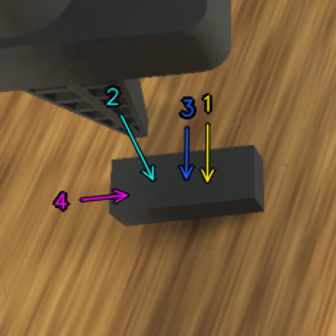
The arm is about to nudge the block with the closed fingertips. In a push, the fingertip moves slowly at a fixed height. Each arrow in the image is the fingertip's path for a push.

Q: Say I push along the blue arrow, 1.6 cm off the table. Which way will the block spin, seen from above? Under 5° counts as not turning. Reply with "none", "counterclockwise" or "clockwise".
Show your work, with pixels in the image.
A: The push goes from (187, 127) to (186, 178).
In the image, it goes mostly down.
The center of mass is at (189, 185). Projected to the push's height, it's at (186, 182).
The push's line passes through the center of mass.
Pushing down, through the center of mass, slides it with almost no turn.
Answer: none
